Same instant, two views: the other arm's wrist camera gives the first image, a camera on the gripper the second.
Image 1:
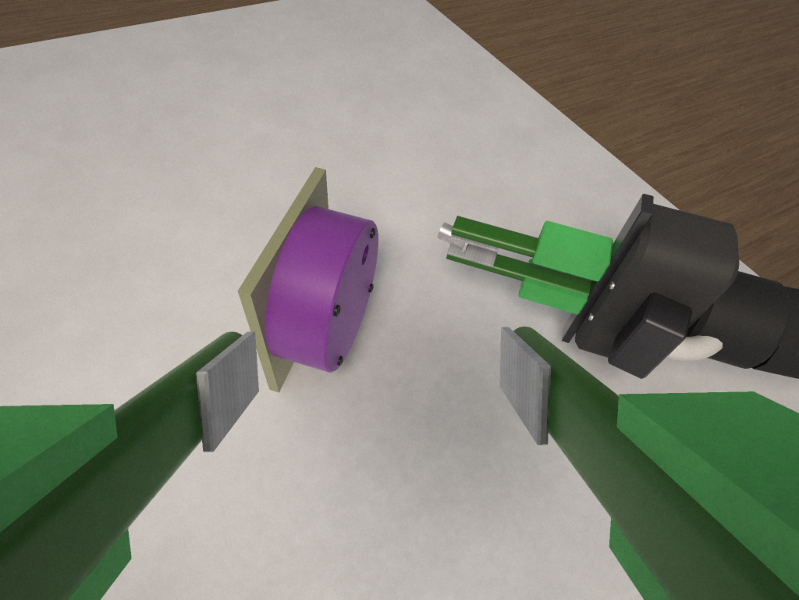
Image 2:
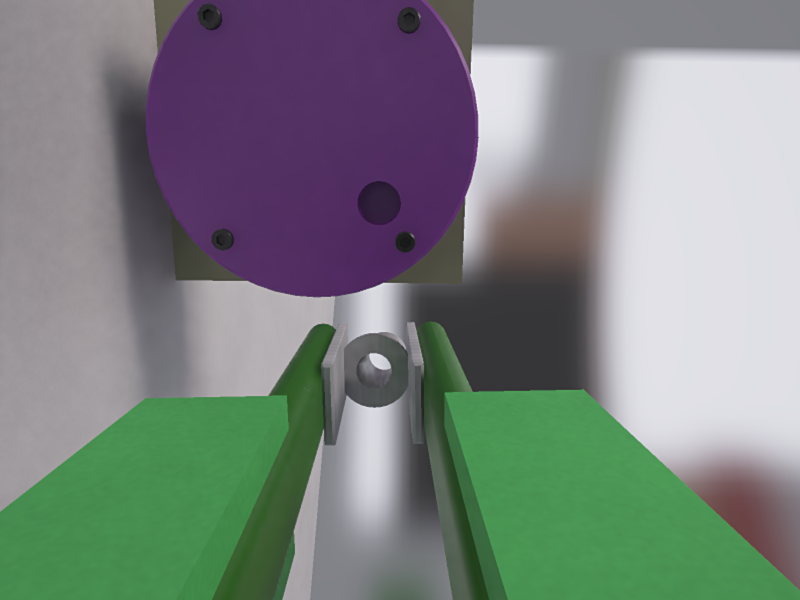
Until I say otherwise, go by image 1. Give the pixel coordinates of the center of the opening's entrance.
[365, 254]

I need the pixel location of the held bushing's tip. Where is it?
[441, 230]

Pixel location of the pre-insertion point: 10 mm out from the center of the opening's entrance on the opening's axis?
[380, 258]

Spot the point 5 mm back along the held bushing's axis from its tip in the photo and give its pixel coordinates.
[447, 233]

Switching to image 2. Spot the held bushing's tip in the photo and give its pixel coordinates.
[384, 354]

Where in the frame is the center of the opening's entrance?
[379, 203]

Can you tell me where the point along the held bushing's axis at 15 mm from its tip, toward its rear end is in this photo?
[377, 365]

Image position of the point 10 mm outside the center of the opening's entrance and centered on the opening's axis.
[378, 204]

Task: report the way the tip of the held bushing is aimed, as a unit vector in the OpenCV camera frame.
[0.08, -0.05, 1.00]

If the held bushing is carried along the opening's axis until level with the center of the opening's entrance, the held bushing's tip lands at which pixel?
[386, 314]

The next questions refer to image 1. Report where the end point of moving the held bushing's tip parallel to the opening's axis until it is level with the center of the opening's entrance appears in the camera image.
[382, 214]

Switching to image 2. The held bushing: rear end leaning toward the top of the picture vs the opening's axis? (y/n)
yes

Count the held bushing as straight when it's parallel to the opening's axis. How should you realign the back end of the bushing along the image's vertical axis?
Tilt it down

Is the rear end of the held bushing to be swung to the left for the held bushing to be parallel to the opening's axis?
no

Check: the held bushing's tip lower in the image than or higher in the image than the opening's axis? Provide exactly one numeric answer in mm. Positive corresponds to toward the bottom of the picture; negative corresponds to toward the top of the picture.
35.7

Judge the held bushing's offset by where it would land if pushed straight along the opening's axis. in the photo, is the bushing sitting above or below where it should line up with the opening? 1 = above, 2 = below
2

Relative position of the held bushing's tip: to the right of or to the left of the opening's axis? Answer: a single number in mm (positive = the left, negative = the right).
-2.1

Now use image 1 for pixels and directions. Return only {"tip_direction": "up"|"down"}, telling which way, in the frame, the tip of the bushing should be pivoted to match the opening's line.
{"tip_direction": "down"}

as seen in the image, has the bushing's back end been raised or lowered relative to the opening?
it's been lowered.

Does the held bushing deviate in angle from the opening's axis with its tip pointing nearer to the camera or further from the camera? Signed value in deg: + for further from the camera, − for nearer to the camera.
3
